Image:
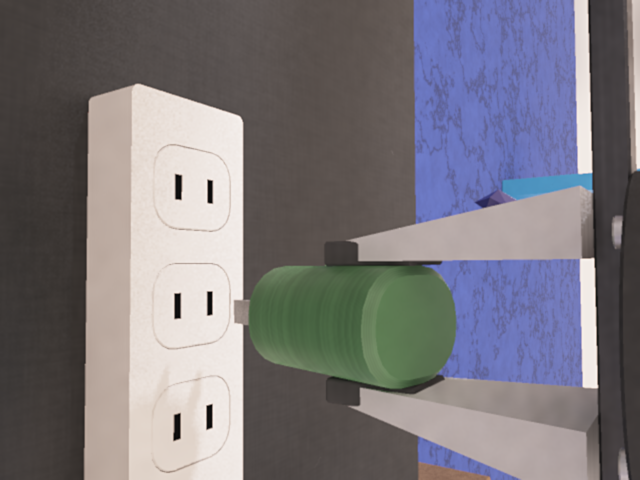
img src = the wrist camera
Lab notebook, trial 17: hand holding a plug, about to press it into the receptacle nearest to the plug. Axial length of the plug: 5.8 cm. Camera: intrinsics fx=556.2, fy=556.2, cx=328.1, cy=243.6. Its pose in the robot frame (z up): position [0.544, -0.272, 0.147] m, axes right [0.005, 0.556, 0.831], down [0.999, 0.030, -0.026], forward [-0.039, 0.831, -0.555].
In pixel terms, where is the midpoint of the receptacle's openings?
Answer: [194, 304]

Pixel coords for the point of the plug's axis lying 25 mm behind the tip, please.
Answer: [312, 315]

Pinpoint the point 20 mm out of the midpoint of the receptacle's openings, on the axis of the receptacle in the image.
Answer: [244, 307]

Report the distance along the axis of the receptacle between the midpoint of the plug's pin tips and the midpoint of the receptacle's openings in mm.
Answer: 24 mm

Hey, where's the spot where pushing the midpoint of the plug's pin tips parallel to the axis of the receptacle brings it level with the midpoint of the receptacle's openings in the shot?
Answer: [195, 306]

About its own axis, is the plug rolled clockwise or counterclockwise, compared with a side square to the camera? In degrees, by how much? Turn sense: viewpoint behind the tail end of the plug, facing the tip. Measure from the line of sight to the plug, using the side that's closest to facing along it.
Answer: 9° counterclockwise

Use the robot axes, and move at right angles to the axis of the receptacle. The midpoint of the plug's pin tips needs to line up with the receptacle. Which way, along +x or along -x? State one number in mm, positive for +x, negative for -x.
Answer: -1

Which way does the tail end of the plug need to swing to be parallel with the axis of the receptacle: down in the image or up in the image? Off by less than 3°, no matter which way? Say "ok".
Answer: ok

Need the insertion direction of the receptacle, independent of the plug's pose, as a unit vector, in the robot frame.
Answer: [0.00, 0.00, -1.00]

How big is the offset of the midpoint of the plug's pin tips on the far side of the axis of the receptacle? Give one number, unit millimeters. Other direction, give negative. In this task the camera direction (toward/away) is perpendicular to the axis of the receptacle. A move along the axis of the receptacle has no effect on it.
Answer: 1

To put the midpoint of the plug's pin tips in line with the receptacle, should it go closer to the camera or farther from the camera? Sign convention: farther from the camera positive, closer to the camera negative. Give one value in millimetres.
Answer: -1

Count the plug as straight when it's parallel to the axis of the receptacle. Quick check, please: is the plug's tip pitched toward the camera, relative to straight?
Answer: No

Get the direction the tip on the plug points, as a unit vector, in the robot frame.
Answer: [0.00, 0.25, -0.97]
